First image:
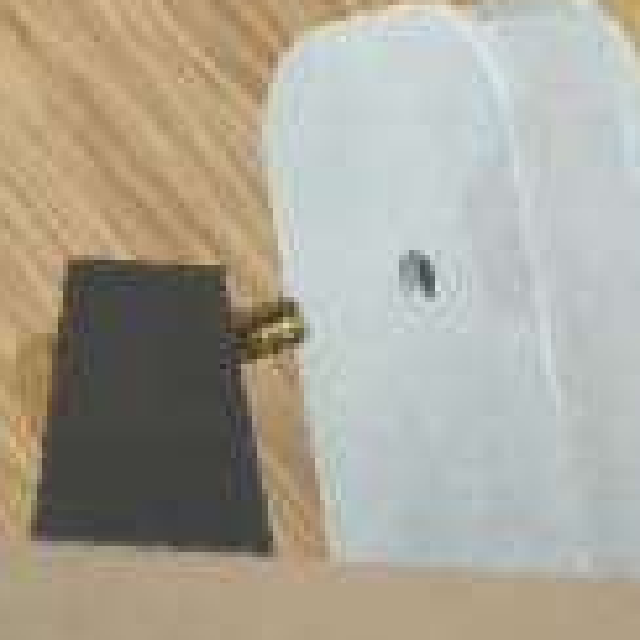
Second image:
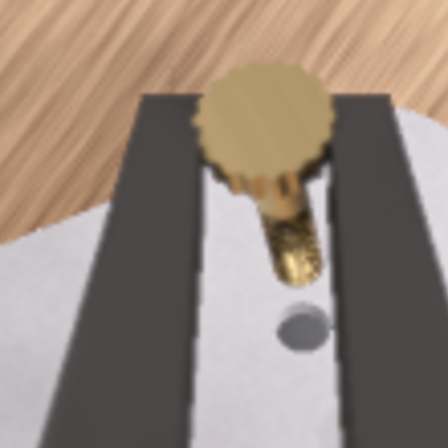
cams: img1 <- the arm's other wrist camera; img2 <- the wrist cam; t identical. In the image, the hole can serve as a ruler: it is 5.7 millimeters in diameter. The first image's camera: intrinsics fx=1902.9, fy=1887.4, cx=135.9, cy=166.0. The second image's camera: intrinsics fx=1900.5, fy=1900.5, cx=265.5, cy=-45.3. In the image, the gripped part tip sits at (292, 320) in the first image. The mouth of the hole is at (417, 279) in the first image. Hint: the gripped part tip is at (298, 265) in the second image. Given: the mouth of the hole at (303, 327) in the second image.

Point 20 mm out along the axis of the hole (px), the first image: (249, 312)
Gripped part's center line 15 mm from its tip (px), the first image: (154, 368)
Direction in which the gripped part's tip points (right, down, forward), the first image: [0.85, -0.24, 0.47]
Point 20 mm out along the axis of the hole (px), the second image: (306, 230)
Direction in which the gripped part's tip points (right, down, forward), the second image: [0.12, 0.61, 0.78]
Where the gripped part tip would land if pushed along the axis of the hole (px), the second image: (296, 343)
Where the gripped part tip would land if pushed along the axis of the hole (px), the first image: (428, 292)

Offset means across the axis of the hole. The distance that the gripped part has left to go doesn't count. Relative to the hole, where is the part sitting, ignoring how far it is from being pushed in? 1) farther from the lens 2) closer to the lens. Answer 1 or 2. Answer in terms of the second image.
2

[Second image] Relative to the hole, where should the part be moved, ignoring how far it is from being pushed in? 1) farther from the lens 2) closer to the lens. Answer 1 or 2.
1
